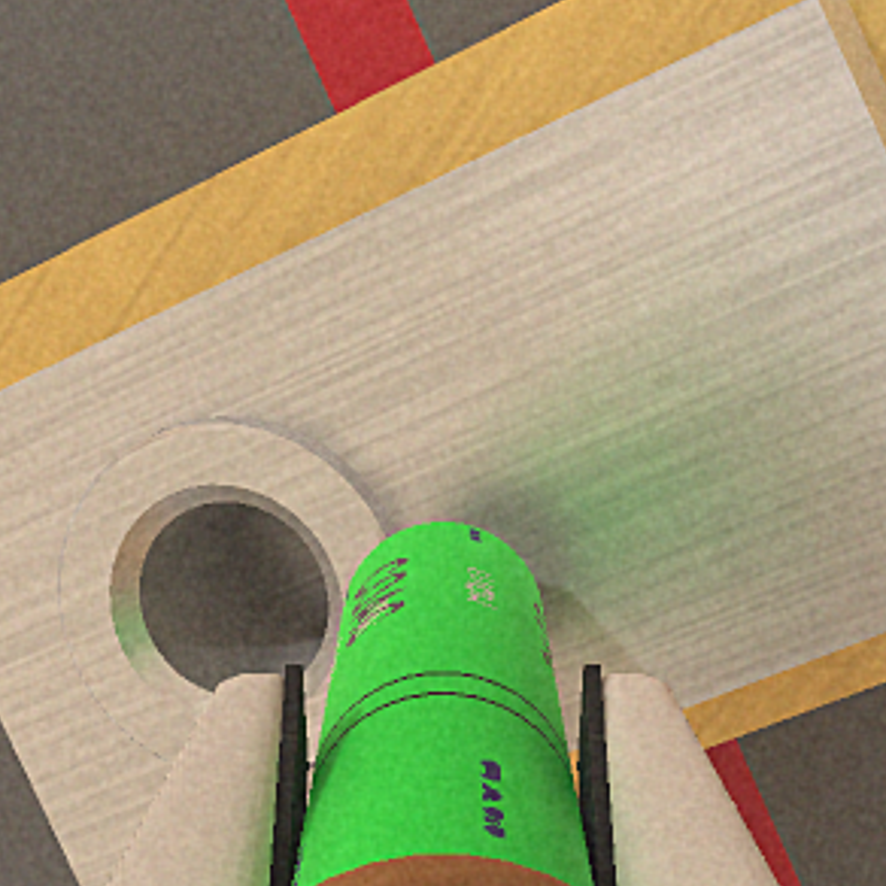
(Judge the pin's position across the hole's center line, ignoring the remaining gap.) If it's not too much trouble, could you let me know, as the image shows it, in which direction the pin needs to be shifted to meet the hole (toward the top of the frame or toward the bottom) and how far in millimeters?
Toward the bottom of the frame, 1.7 mm

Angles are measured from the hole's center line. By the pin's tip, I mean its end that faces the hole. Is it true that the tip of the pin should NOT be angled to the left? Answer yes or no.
yes

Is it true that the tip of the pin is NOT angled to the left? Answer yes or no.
no

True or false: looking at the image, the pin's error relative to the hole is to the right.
True

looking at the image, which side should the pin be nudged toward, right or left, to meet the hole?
left

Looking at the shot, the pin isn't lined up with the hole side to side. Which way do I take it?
Left
